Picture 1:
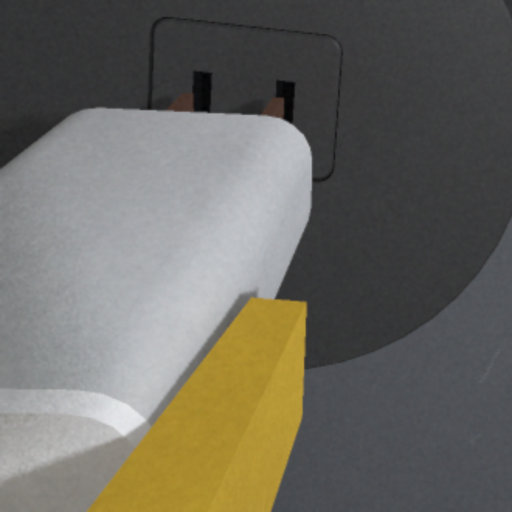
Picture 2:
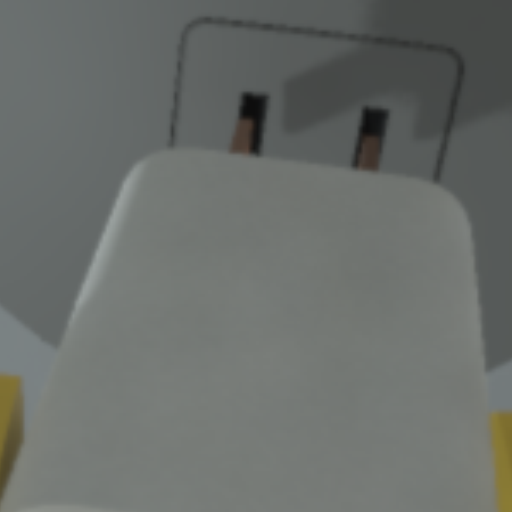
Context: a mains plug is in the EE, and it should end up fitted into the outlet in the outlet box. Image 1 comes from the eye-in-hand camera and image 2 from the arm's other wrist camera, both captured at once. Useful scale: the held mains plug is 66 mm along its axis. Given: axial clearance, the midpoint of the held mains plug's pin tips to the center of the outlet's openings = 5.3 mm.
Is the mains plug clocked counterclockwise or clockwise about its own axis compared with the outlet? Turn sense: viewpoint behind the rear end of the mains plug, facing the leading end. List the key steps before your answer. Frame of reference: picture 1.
Across its leading end, its midline runs from (183, 112) to (284, 117)
Matched to the outlet, that would run from (183, 111) to (284, 118)
So it's rolled about 2° counterclockwise
Answer: Counterclockwise

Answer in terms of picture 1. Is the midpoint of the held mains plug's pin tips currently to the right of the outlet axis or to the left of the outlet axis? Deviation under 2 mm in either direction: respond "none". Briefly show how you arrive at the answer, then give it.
Leading end at (234, 114), outlet at (243, 100)
Gap along the axis ≈ 5.3 mm
Pushed straight in, it lands at (248, 102)
Its miss has a component of 5.5 px right
Scale that way ≈ 6.52 px/mm
Offset = 5.5 / 6.52 = 0.8 mm
Answer: none

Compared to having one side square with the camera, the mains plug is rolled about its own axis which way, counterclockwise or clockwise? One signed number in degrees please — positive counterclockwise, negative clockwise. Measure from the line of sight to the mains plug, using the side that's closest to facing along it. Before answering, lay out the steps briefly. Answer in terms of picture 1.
Across its leading end, its midline runs from (183, 112) to (284, 117)
Square to the camera, that would run from (192, 86) to (274, 142)
So it's rolled about 35° counterclockwise
Answer: 35

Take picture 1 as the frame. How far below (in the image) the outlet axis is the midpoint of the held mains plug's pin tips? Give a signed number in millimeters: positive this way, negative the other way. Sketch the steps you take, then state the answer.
Leading end at (234, 114), outlet at (243, 100)
Gap along the axis ≈ 5.3 mm
Pushed straight in, it lands at (248, 102)
Its miss has a component of 2.3 px toward the bottom of the picture
Scale that way ≈ 6.34 px/mm
Offset = 2.3 / 6.34 = 0.4 mm
Answer: 0.4

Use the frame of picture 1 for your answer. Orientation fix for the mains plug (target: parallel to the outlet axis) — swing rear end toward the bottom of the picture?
No
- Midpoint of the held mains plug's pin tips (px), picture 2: (304, 154)
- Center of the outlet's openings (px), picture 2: (311, 132)
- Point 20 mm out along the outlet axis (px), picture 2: (319, 236)
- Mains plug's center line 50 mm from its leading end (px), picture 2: (260, 472)
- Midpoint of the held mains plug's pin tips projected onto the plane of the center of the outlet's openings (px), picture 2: (303, 129)
